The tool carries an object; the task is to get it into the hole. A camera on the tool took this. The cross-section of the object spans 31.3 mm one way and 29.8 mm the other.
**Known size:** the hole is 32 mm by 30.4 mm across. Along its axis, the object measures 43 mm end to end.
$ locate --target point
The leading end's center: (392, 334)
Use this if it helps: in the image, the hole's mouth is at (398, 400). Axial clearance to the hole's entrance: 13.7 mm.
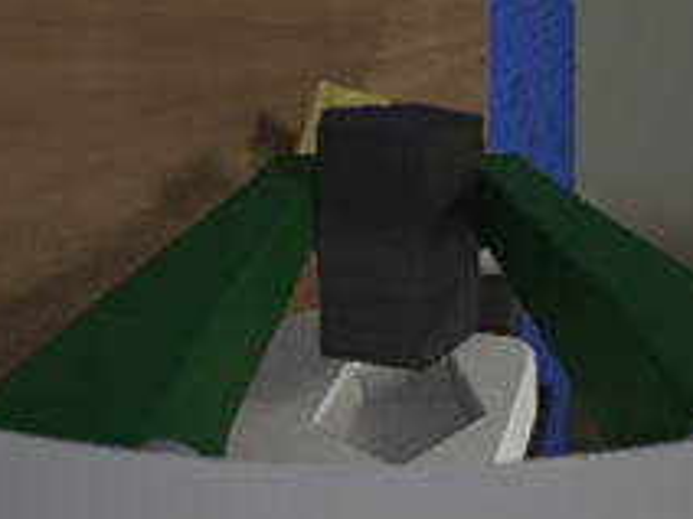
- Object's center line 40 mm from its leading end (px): (393, 135)
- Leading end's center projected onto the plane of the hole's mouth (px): (400, 382)
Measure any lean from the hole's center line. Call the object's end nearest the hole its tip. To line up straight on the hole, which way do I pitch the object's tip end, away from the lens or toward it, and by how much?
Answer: Away from the lens, 14°
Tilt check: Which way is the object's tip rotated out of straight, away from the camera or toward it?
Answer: The tip is rotated 14° toward the camera.
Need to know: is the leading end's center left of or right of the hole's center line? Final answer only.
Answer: Right
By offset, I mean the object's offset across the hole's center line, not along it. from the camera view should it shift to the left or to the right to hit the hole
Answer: to the left
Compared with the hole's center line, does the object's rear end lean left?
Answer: No
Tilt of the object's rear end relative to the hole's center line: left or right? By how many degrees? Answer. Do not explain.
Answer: Right, 9°
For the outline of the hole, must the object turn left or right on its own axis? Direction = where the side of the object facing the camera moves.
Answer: Left
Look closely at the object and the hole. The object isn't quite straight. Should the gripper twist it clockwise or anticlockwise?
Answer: clockwise
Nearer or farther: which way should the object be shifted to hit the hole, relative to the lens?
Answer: Nearer
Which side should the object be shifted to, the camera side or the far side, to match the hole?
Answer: The camera side, 5 mm.
